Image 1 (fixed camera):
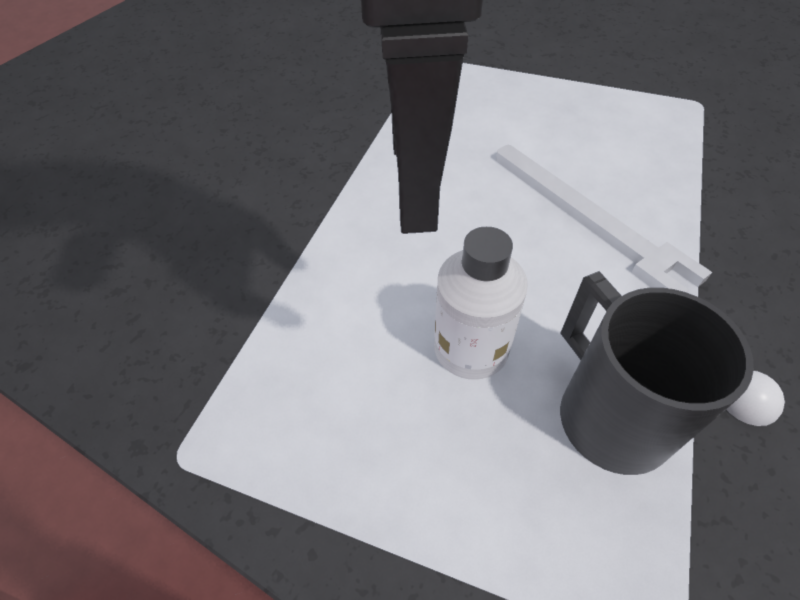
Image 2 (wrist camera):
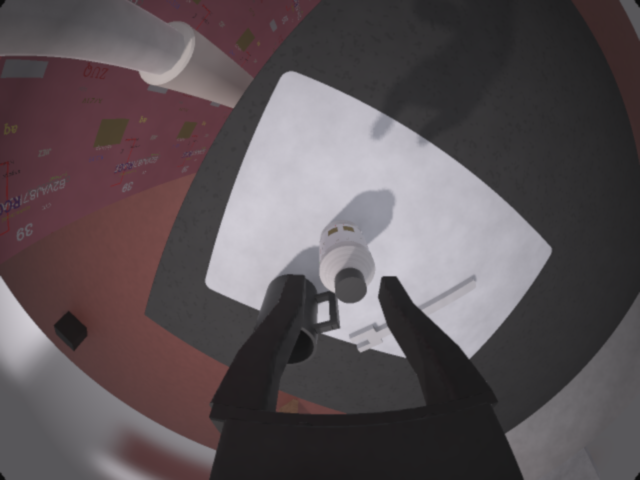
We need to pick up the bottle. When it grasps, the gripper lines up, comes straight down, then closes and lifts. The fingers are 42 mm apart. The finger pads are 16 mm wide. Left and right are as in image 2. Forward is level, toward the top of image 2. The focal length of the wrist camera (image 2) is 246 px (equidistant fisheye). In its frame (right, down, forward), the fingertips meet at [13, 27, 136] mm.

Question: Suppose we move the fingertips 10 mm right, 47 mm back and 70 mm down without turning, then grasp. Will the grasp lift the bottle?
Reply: Yes

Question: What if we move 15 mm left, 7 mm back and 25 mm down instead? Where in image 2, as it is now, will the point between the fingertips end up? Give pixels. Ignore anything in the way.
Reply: [317, 275]

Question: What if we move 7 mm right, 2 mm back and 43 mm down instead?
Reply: [347, 256]

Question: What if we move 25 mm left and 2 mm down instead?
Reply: [297, 285]

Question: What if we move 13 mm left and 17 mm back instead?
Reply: [320, 311]

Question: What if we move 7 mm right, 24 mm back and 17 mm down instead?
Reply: [349, 302]

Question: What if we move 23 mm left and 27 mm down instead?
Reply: [304, 264]

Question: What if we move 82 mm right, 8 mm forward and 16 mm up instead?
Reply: [486, 284]

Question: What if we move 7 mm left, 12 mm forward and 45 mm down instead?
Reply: [329, 237]
